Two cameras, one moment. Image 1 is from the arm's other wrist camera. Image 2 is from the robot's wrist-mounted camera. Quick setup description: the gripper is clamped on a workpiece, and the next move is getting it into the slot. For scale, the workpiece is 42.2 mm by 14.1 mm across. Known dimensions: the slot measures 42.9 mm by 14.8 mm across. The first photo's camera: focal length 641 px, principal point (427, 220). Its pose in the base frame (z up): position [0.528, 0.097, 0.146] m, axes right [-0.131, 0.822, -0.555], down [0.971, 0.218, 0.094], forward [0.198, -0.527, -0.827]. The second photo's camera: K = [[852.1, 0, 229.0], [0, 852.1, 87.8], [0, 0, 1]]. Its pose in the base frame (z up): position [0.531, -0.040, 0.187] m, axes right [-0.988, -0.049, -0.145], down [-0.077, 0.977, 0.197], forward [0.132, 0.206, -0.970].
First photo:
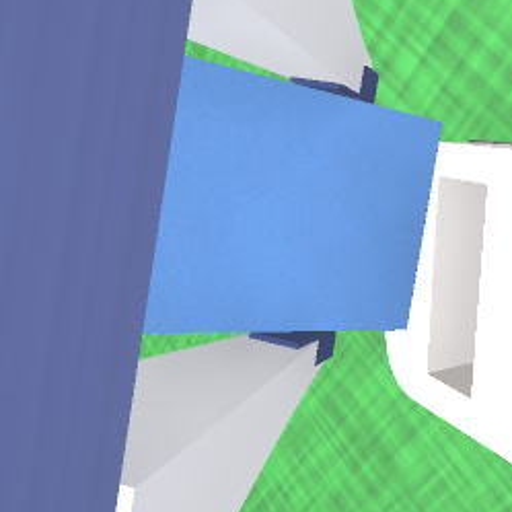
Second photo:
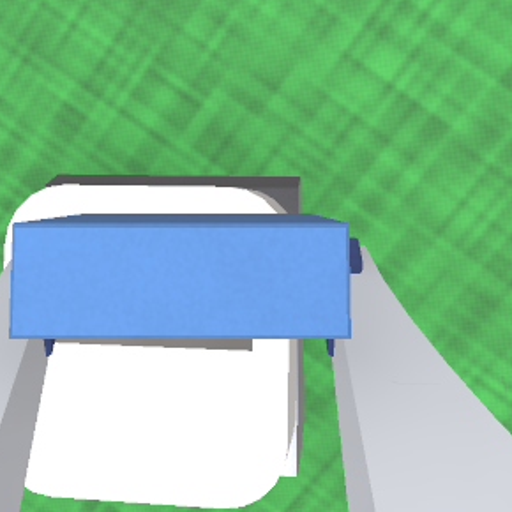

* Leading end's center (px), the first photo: (405, 222)
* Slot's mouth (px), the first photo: (454, 285)
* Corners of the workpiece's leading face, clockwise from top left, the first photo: (403, 123), (442, 124), (407, 327), (371, 310)
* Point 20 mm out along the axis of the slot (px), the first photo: (371, 297)
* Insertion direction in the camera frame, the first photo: [0.79, -0.04, 0.61]
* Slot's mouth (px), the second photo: (143, 307)
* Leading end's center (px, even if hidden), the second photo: (197, 250)
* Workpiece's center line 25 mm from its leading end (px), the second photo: (191, 261)
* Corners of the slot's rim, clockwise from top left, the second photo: (39, 265), (253, 271), (252, 351), (36, 342)
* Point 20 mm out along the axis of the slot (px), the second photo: (114, 321)
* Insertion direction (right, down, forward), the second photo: [0.15, 0.13, 0.98]
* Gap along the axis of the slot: 5 mm
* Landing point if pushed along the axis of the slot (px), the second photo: (201, 249)
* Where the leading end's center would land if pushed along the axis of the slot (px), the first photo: (424, 220)
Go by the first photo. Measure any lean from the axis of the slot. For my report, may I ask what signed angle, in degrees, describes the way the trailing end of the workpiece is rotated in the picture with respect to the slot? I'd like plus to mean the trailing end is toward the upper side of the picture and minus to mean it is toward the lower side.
+8.1°
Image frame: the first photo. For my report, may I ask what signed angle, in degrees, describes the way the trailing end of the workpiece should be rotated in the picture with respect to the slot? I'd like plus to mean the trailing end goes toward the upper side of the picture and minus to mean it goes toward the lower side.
-8.1°
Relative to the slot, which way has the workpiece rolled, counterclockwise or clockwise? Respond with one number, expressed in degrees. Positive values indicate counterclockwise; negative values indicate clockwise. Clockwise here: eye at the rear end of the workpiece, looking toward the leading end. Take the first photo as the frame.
+0.8
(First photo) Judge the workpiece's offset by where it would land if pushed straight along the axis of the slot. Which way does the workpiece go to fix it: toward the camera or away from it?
Toward the camera, 8 mm.
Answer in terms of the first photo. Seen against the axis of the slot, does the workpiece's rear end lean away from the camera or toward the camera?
Toward
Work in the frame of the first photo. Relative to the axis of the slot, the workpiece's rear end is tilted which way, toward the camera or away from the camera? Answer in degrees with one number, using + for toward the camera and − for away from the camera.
+2.5
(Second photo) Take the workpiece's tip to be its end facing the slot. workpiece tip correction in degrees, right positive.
8.5
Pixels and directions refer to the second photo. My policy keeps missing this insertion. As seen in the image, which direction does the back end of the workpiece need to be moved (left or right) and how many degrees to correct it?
Left, 8.5 degrees
